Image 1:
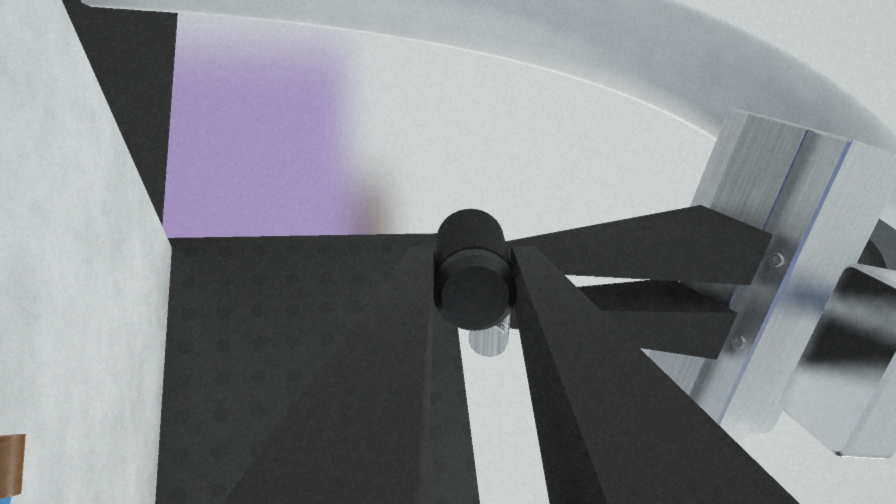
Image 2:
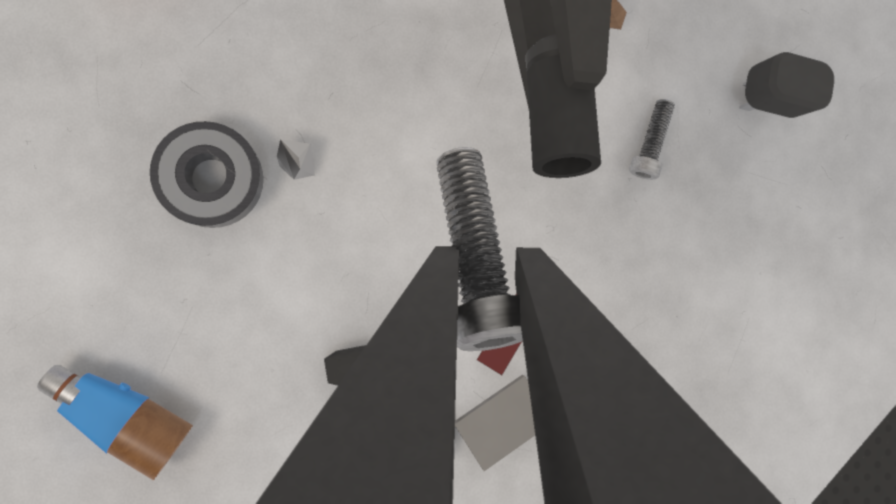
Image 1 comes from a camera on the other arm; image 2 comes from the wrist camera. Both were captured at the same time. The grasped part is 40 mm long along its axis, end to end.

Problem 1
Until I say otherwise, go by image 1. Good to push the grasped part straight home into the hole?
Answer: Not yet. Swing the grasped part's back end 8° to the left and 6° away from the viewer, pivoting on its tip. Shift the grasped part 0.17 cm to the left and 2.72 cm toward the viewer. Then push it straight in.
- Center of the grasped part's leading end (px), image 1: (488, 341)
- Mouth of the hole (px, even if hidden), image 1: (470, 241)
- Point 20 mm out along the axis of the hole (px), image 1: (467, 214)
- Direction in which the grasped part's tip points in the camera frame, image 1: [-0.12, 0.46, -0.88]
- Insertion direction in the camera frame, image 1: [0.00, 0.36, -0.93]
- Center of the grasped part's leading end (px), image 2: (458, 157)
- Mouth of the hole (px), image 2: (566, 166)
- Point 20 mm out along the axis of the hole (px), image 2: (572, 251)
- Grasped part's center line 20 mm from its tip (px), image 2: (475, 246)
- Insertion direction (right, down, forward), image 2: [-0.03, -0.97, 0.24]
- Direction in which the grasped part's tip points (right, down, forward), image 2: [-0.17, -0.93, 0.32]
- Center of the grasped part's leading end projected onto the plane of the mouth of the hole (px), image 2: (458, 149)
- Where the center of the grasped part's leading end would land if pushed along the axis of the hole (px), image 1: (488, 345)
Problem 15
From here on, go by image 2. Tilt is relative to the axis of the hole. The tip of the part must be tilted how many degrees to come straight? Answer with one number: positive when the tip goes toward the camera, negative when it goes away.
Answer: +4°
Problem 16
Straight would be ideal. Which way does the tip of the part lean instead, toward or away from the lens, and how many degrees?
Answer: Away from the lens, 4°
